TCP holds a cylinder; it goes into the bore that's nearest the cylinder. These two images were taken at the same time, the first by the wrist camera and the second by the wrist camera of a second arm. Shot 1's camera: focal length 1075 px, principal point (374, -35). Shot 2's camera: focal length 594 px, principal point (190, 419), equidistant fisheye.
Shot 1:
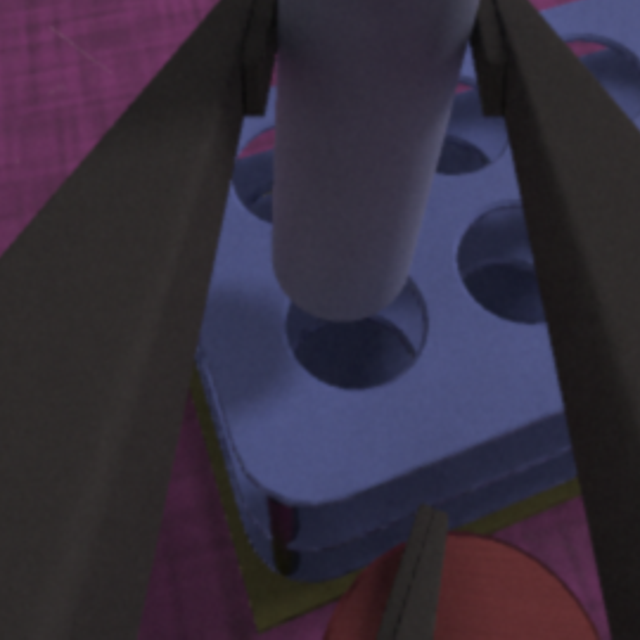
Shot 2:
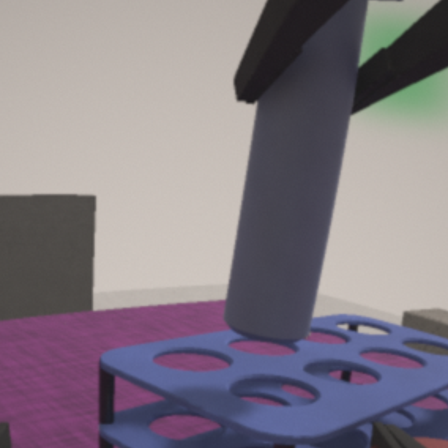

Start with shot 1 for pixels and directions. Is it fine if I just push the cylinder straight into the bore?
Not yet. Tilt the cylinder's top 2.9° left and 4.6° away from the camera, pivoting on its tip. Shift the cylinder 2.7 mm right and 3.1 mm towards the camera. Then guide it straight in.
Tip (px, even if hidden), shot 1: (340, 258)
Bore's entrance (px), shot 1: (354, 319)
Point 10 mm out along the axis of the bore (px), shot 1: (356, 291)
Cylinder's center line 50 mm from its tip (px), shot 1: (364, 89)
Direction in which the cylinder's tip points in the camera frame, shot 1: [-0.08, 0.64, 0.76]
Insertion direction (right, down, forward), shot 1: [-0.04, 0.70, 0.71]
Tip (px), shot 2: (264, 331)
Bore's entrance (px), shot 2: (273, 389)
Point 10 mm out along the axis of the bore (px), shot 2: (277, 352)
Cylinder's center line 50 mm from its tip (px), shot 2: (298, 140)
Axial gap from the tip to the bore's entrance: 14.9 mm
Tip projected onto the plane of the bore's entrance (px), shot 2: (259, 385)
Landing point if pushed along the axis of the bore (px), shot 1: (339, 302)
